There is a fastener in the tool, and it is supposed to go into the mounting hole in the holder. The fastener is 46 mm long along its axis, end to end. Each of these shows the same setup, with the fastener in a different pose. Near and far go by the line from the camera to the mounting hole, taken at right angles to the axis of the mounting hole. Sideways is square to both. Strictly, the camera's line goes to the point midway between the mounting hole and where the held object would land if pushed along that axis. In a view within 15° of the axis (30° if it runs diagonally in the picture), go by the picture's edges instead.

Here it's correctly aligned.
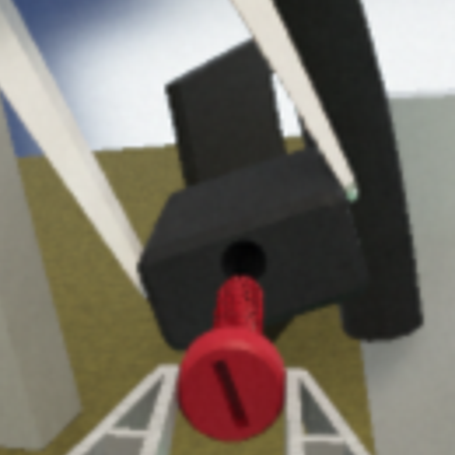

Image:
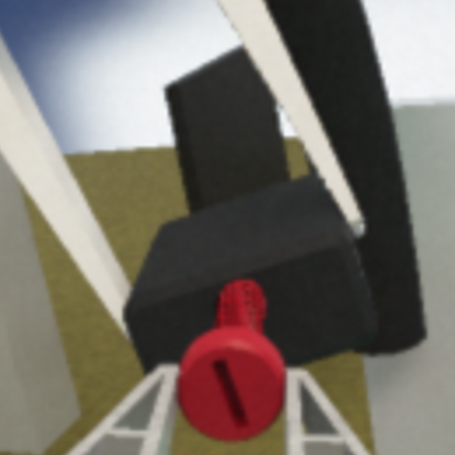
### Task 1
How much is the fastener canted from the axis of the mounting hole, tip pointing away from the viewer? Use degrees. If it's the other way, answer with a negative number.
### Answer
+0.6

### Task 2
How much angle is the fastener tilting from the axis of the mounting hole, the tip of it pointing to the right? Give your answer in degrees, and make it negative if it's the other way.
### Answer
+0.4

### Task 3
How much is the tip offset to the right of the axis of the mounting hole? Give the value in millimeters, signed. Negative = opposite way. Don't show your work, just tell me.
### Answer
+0.2
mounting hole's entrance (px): (240, 308)
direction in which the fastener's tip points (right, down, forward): [0.05, -0.35, 0.94]
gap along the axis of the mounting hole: 2.5 mm

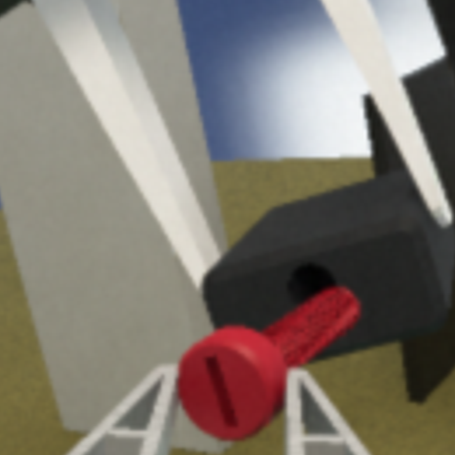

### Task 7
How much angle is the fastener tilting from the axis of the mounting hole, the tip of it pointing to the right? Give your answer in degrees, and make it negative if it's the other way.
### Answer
+11.9

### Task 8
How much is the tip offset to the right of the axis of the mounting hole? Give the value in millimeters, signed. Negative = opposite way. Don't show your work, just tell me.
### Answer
+6.1
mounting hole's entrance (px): (311, 287)
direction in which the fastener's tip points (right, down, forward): [0.44, -0.30, 0.84]
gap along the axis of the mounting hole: 10.3 mm

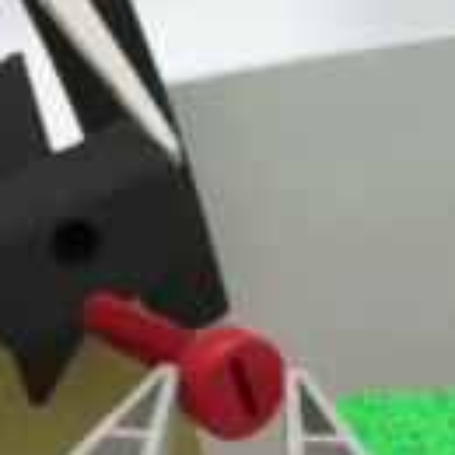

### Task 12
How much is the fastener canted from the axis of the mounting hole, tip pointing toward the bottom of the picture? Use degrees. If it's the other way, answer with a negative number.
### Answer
+1.2

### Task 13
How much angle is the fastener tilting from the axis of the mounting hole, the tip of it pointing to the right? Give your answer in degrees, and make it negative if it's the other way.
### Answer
-21.1

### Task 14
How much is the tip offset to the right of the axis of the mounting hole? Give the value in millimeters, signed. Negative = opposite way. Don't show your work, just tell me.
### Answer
+3.2
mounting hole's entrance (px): (76, 244)
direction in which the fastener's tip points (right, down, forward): [-0.53, -0.27, 0.81]

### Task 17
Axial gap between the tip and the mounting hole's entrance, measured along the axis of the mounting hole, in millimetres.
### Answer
Hard to tell when looking along the axis: about 8 to 29 mm. A look from the side would help.

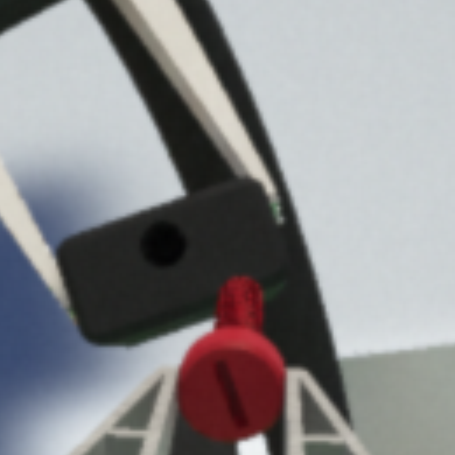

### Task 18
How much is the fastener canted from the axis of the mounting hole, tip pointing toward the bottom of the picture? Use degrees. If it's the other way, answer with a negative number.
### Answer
-19.8

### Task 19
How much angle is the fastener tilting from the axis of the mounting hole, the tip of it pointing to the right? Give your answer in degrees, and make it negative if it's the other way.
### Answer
+1.9

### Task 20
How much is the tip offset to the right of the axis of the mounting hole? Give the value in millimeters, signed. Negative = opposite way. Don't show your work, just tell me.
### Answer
+15.1
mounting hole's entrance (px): (163, 244)
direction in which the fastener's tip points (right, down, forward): [0.04, -0.36, 0.93]

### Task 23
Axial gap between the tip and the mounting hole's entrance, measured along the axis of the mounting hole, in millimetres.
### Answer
Hard to tell when looking along the axis: about 15 to 37 mm. A look from the side would help.

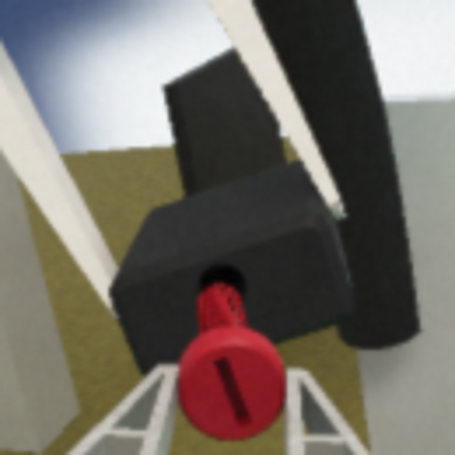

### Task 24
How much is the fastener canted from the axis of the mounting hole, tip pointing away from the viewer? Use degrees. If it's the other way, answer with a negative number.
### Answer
+3.1

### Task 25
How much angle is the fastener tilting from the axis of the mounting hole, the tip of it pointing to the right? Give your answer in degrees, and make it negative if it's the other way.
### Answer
-4.8
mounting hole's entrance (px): (222, 287)
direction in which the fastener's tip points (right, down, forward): [-0.05, -0.32, 0.95]
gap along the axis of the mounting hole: 10.8 mm

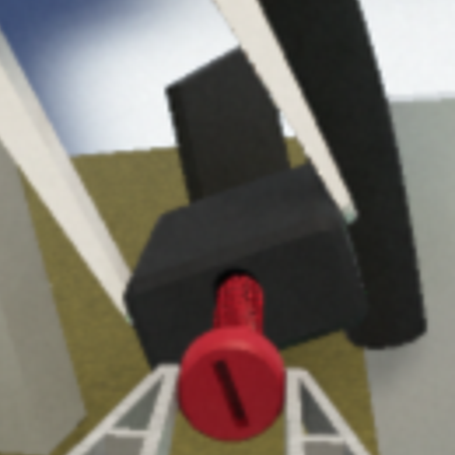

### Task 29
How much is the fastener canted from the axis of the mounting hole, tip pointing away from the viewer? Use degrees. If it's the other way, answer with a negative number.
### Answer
0.0

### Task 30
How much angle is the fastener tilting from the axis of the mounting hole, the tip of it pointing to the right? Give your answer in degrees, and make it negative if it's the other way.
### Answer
0.0

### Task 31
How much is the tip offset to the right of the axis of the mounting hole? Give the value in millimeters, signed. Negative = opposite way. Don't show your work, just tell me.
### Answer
+1.0
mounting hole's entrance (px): (235, 291)
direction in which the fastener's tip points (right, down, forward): [0.04, -0.36, 0.93]
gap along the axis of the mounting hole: 11.3 mm

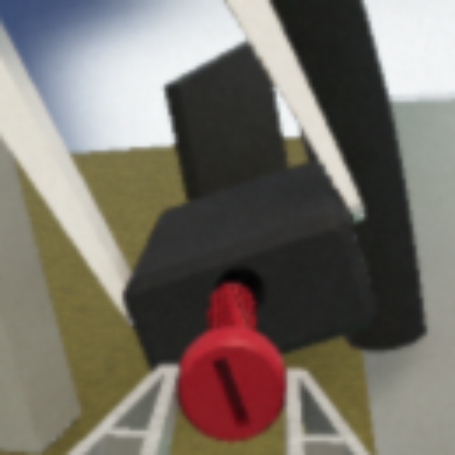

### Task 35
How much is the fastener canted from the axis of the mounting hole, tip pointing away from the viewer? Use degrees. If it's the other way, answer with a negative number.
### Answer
+2.1

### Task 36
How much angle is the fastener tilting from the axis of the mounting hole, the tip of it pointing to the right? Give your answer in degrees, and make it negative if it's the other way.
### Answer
-2.0

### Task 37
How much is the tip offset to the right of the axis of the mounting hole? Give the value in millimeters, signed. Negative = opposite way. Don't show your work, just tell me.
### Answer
-1.3
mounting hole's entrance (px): (240, 291)
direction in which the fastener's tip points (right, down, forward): [0.01, -0.33, 0.94]
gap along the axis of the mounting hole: 4.6 mm
